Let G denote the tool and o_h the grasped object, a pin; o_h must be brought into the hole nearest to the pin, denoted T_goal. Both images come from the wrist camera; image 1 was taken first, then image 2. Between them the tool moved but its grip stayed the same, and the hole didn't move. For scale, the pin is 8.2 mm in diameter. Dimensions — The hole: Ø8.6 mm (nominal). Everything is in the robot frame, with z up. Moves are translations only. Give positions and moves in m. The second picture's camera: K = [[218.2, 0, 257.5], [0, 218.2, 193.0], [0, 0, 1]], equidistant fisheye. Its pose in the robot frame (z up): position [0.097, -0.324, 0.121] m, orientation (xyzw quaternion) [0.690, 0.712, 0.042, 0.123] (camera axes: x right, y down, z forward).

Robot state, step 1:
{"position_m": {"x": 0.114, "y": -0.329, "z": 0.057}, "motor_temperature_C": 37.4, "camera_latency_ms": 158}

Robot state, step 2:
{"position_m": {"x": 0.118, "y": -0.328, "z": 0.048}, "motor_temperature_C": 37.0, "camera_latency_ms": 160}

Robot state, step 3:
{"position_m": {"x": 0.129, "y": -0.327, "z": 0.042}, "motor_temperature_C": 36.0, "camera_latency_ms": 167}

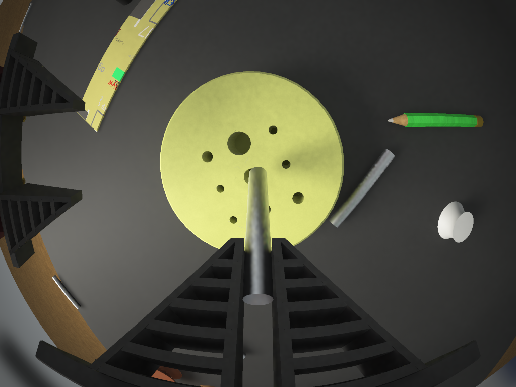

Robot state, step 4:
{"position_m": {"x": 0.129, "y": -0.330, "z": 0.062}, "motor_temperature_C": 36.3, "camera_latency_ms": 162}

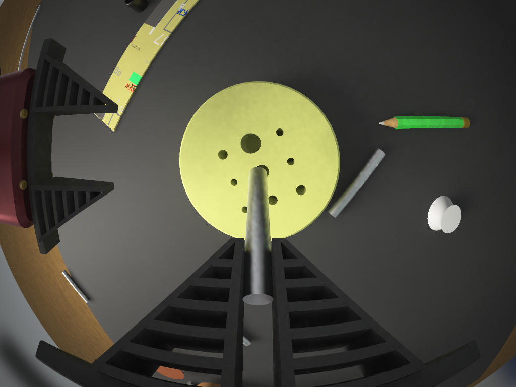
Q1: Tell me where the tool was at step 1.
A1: {"x": 0.114, "y": -0.329, "z": 0.057}
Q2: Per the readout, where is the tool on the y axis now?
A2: -0.330
